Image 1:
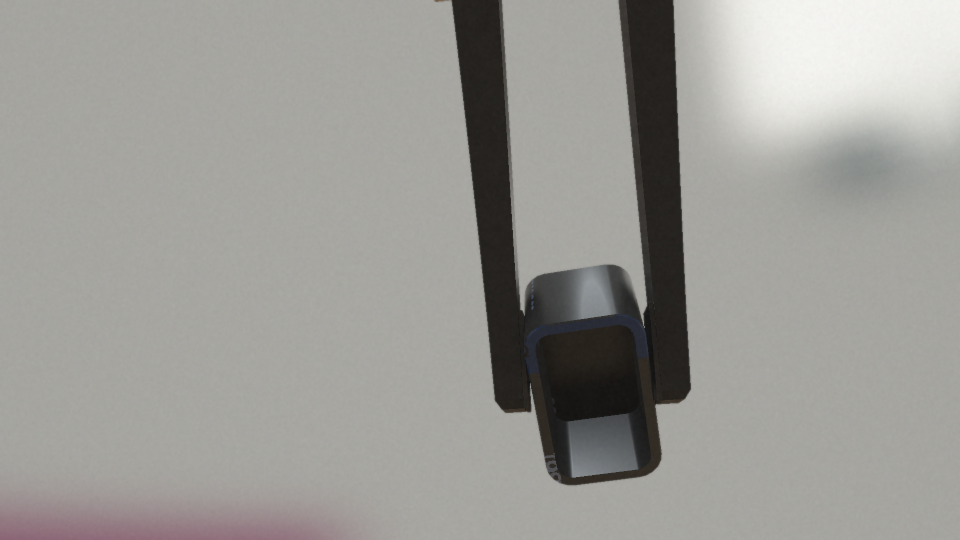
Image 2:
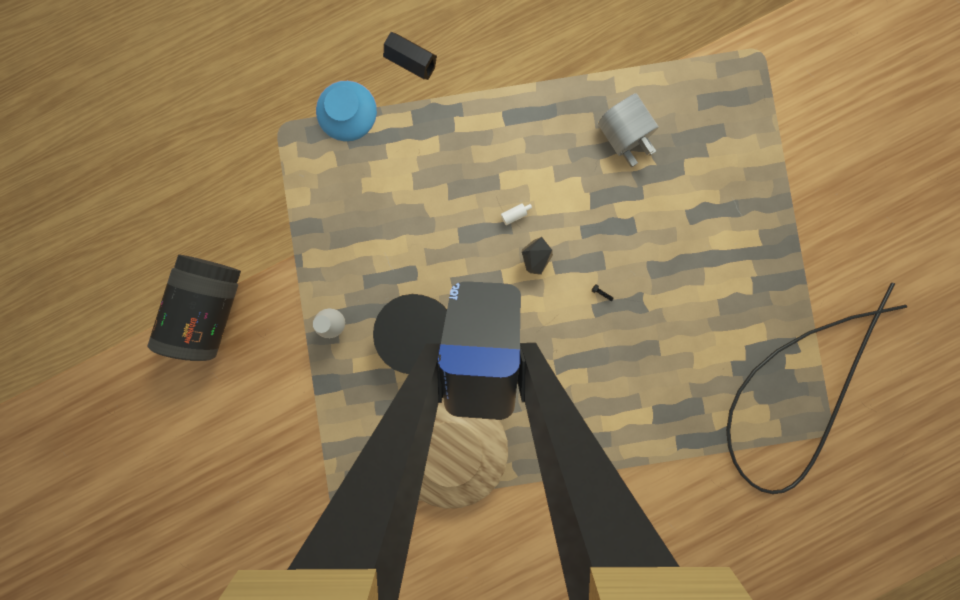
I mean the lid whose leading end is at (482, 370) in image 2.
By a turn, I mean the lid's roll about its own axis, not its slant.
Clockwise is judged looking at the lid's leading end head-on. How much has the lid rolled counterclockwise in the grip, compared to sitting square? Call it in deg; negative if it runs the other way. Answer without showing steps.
5
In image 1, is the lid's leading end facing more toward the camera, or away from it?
Toward
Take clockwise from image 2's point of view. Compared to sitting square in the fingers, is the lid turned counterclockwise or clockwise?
Clockwise
